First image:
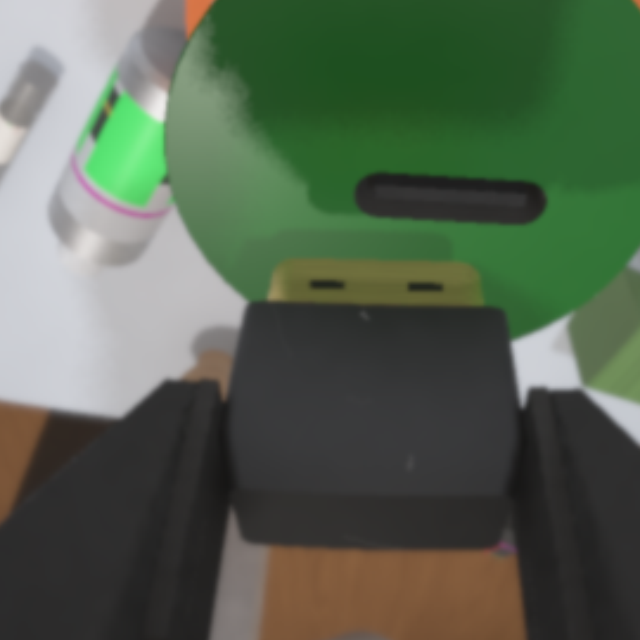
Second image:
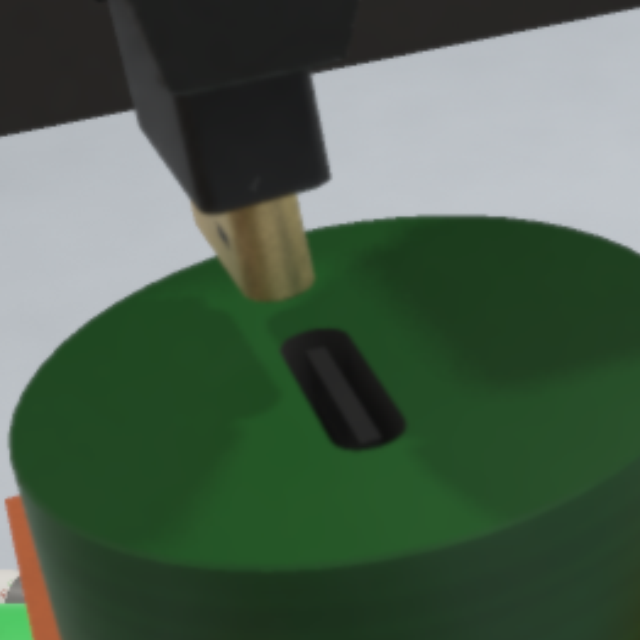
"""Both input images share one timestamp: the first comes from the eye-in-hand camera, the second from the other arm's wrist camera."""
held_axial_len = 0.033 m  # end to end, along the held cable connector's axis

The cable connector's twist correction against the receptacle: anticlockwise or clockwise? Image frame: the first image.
The twist correction is clockwise.
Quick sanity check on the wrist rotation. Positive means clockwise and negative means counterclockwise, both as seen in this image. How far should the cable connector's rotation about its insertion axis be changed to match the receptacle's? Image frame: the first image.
2.3°
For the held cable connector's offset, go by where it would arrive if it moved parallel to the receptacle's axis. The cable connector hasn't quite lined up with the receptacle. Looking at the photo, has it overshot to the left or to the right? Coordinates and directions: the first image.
It has overshot to the left.
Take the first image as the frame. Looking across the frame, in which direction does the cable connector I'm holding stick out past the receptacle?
To the left.
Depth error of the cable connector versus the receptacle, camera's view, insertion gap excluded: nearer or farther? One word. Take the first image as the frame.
farther
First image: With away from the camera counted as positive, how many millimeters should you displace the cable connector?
-3.1 mm
